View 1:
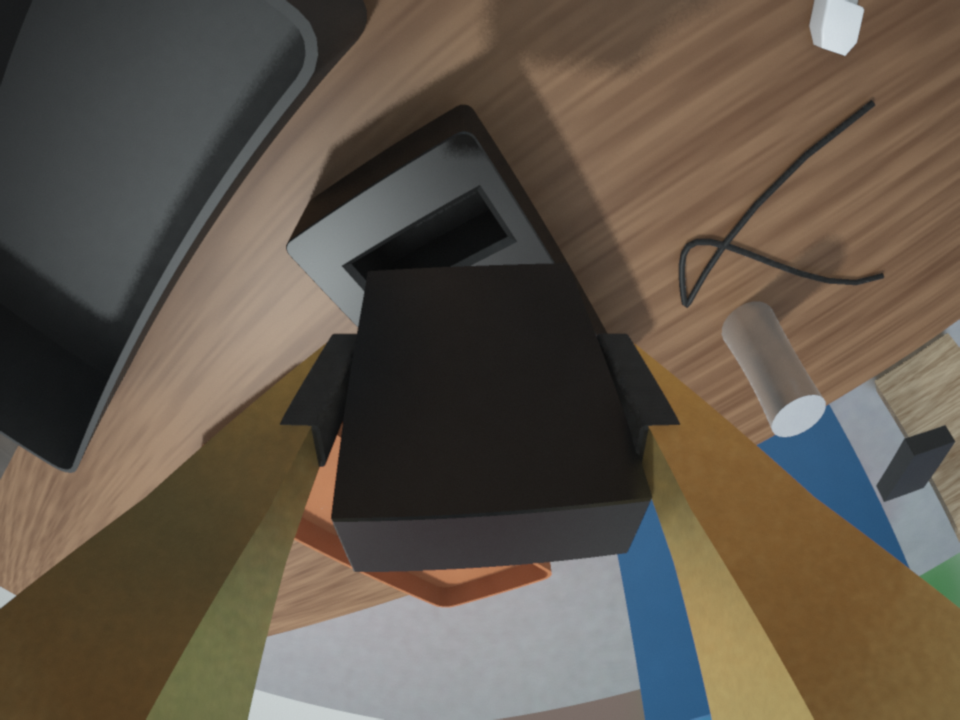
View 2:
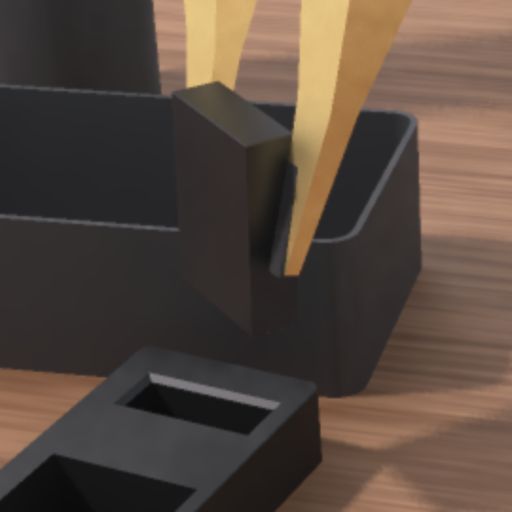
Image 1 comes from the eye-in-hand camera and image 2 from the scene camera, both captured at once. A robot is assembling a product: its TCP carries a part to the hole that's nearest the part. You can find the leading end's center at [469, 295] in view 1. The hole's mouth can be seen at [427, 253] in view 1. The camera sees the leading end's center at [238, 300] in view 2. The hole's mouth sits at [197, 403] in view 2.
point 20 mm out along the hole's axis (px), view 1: [423, 291]
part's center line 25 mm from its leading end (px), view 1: [476, 368]
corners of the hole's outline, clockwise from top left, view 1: [350, 267], [477, 193], [508, 239], [384, 305]
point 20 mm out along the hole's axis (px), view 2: [191, 349]
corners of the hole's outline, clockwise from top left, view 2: [122, 402], [151, 376], [273, 404], [245, 431]
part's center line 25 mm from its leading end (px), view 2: [236, 228]
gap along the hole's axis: 39.2 mm
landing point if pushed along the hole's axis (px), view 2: [248, 407]
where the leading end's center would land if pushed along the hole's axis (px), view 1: [467, 217]

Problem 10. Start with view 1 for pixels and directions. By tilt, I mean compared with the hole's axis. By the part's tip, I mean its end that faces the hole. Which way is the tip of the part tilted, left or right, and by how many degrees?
Left, 2 degrees

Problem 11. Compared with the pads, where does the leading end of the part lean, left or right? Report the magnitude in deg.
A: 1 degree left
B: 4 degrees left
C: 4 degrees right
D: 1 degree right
B

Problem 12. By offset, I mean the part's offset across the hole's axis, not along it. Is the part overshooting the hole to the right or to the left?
right

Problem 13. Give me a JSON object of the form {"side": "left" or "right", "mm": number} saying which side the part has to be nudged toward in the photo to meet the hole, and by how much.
{"side": "left", "mm": 11.4}

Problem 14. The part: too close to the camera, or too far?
Too close

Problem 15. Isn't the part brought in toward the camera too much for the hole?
Yes

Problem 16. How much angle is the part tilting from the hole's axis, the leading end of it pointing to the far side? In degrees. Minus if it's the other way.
2

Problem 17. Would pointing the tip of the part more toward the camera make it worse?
No

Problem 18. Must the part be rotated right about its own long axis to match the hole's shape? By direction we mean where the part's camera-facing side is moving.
no

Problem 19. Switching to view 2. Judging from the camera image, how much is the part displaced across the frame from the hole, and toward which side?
16.3 mm toward the right
